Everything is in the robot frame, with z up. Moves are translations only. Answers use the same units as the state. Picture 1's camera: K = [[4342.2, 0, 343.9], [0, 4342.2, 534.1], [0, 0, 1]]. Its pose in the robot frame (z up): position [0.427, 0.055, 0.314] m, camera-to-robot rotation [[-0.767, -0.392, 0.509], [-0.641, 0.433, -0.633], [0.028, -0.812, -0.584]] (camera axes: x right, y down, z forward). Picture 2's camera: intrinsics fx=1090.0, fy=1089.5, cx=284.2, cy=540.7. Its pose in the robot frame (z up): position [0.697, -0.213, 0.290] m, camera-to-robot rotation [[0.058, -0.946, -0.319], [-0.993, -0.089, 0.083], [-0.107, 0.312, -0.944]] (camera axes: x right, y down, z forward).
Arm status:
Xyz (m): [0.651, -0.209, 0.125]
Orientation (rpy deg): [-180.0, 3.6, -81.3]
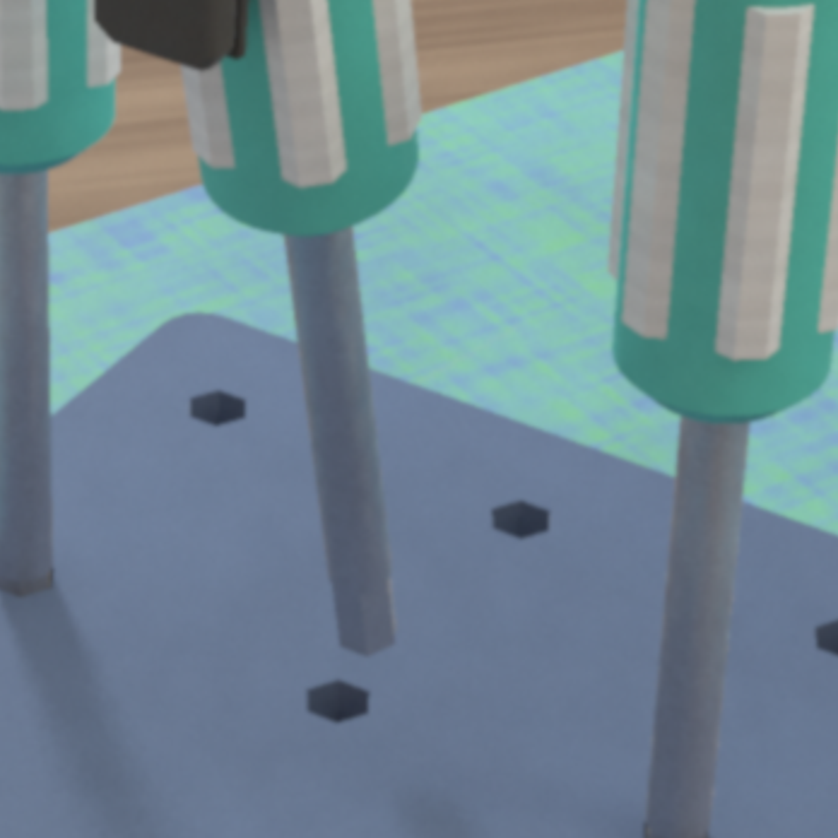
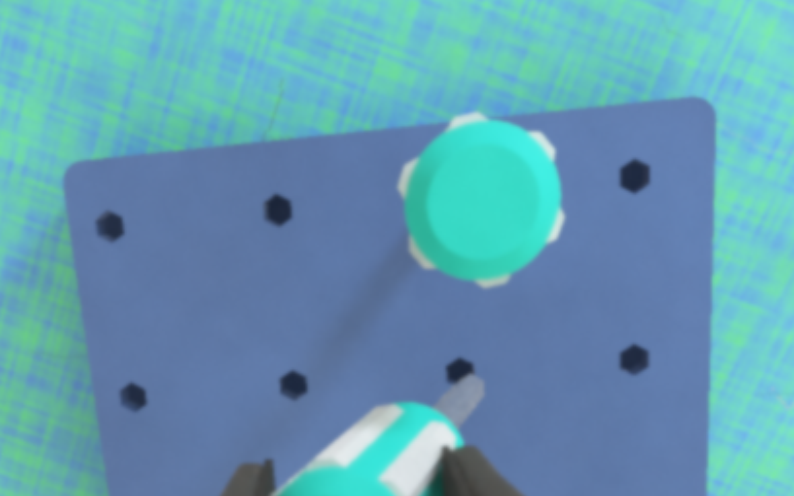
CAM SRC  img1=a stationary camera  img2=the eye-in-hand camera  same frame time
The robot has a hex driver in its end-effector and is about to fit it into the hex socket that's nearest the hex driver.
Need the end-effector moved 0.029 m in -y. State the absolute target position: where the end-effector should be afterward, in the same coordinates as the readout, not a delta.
[0.651, -0.238, 0.125]
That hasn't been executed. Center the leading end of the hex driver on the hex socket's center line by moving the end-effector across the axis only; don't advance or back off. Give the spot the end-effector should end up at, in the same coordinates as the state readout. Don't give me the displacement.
[0.653, -0.207, 0.125]
